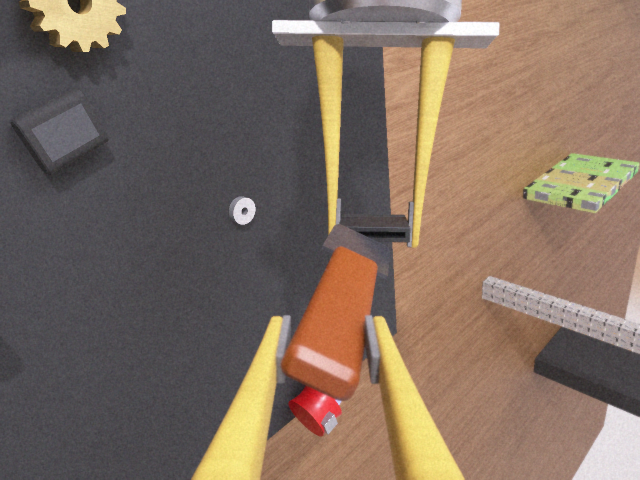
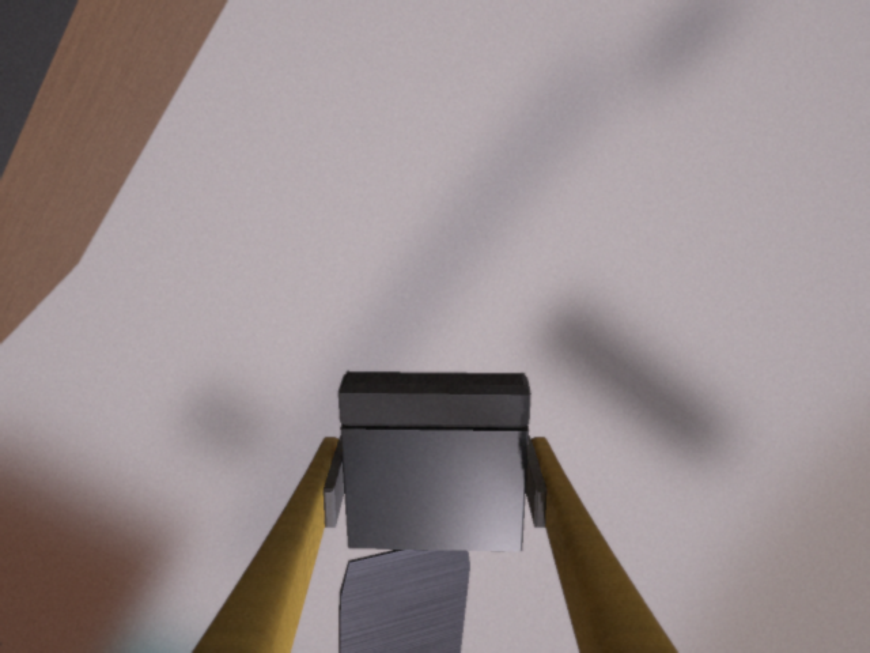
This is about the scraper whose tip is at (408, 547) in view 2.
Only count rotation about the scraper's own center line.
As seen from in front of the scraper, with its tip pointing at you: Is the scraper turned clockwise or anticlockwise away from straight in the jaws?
Anticlockwise
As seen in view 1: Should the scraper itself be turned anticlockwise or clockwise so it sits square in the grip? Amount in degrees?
24 degrees anticlockwise
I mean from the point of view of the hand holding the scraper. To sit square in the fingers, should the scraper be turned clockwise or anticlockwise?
Anticlockwise
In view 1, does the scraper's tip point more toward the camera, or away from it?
Away
